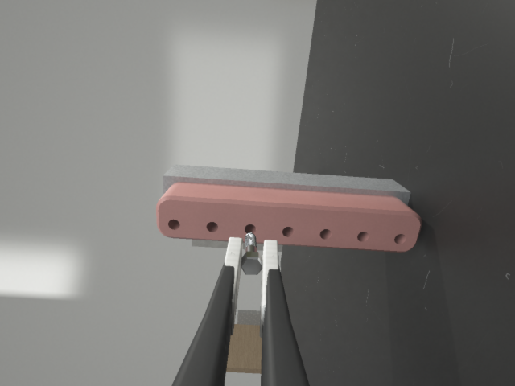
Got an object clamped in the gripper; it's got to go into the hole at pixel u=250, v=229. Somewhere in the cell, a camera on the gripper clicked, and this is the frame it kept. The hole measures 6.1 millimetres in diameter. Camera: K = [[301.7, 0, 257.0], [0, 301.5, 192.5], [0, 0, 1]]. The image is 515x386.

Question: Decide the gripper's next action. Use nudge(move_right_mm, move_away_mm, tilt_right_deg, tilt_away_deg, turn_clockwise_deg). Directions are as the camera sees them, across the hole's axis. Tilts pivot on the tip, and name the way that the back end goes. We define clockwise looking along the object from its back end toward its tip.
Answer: nudge(-0.3, 7.1, -3, 0, 0)
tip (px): (250, 237)
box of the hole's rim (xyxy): [244, 224, 256, 234]
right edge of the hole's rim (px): (256, 229)
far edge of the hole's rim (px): (250, 234)
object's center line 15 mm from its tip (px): (251, 255)
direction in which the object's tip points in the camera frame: [-0.05, -0.34, 0.94]
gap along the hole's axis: 21.8 mm
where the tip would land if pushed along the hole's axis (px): (251, 217)
